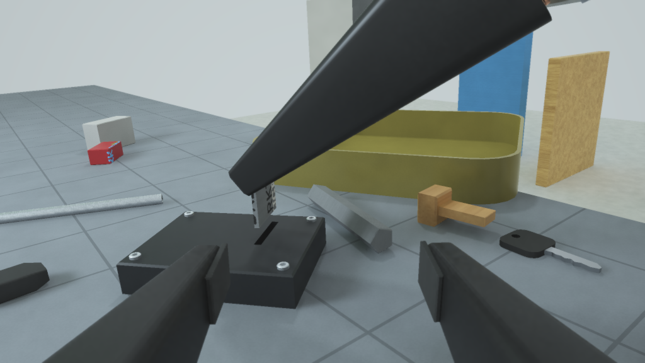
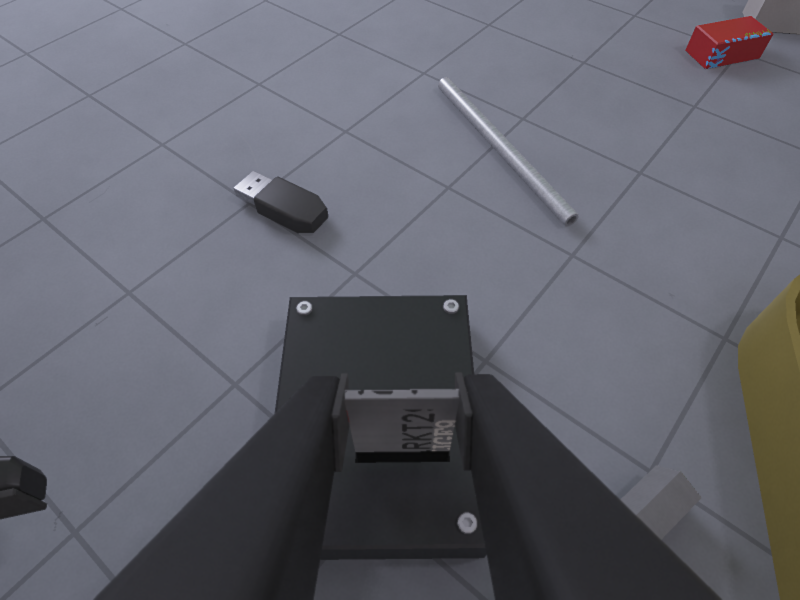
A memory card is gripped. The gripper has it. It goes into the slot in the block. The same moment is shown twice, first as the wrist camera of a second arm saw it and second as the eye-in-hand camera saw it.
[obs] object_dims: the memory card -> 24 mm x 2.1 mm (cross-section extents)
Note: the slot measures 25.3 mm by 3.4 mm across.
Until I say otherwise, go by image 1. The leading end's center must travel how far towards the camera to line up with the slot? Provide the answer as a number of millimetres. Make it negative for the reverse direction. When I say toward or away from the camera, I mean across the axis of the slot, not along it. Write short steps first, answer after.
Image 1: leading end at (266, 217), slot at (266, 232)
Image 2: leading end at (402, 447), slot at (402, 456)
Let g be the gap along the axis, d the offset away from image 1's camera, and s the offset to the right in image 1
s ≈ 0.3 mm
In image 1 it looks 6.7 mm out along the axis: 0.91 g + 0.41 d = 6.7
In image 2 it looks 0.0 mm across the axis (right is positive): 0.93 d + 0.36 s = 0.0
Solving: g = 7.4 mm, d = -0.1 mm
Final answer: -0.1
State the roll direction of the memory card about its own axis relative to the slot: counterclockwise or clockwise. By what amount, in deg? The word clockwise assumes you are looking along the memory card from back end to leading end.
0°
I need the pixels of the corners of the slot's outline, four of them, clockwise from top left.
(272, 221), (278, 221), (260, 245), (253, 244)
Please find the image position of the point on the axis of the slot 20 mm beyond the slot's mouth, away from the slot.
(263, 191)
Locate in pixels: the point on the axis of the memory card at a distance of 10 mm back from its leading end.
(264, 197)
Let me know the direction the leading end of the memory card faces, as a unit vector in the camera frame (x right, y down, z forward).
[0.05, 0.95, 0.31]
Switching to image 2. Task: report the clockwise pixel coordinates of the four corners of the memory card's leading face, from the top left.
(355, 444), (449, 443), (449, 451), (355, 452)
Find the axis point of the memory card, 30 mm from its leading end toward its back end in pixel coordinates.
(401, 398)
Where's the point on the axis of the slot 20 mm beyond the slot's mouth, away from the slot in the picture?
(402, 427)
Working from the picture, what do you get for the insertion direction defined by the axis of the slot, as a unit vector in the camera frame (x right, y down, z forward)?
[0.01, 0.57, 0.82]
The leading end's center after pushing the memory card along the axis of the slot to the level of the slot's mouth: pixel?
(402, 457)
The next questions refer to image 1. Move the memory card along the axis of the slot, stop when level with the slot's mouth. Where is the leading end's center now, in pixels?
(267, 232)
